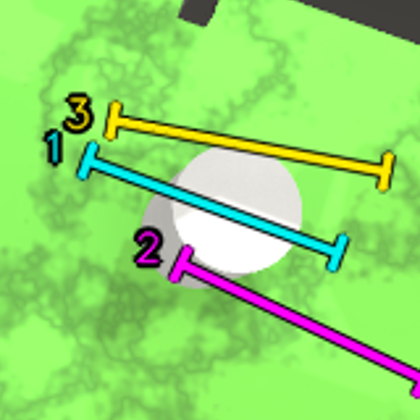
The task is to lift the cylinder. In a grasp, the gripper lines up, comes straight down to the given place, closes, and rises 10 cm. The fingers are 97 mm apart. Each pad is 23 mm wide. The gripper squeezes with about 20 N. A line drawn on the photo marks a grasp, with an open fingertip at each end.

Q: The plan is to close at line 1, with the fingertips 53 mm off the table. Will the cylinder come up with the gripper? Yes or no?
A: Yes
